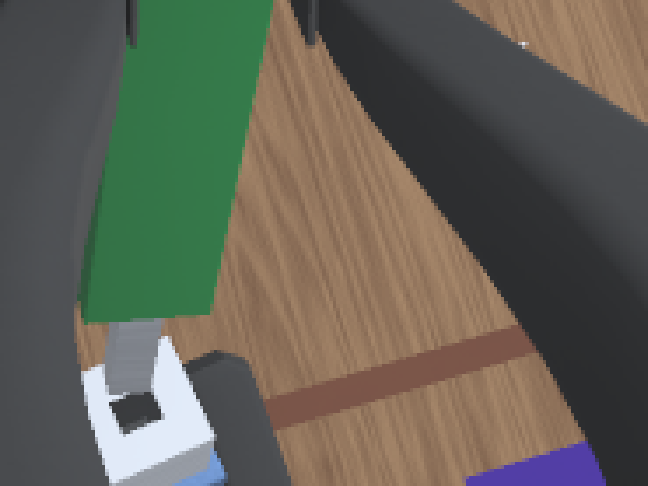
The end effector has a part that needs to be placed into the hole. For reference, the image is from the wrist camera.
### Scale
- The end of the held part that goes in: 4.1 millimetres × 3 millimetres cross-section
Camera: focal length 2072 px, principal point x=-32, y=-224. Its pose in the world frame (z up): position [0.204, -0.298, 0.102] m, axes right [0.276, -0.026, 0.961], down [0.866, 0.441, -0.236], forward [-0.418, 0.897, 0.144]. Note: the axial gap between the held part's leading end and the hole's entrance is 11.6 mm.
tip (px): x=126, y=380
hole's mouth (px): x=136, y=410
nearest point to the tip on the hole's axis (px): x=138, y=383
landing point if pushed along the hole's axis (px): x=124, y=407
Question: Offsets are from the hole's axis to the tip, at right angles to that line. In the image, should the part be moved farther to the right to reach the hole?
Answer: Yes
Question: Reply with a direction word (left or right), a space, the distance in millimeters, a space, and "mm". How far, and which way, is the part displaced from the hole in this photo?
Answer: left 1.2 mm
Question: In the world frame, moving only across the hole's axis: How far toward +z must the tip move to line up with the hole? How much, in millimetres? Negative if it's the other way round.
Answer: +1.0
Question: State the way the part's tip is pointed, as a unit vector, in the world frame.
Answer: [0.36, 0.92, -0.12]
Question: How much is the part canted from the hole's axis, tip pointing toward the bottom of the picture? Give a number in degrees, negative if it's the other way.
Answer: +19
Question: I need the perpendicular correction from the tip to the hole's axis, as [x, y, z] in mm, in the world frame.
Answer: [0.6, -0.1, 1.0]
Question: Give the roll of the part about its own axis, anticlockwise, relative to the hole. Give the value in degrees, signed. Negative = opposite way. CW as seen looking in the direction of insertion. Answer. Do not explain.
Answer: -16
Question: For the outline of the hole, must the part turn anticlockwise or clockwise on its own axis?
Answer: anticlockwise
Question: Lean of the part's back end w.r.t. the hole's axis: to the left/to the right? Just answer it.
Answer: right
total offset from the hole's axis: 1.2 mm
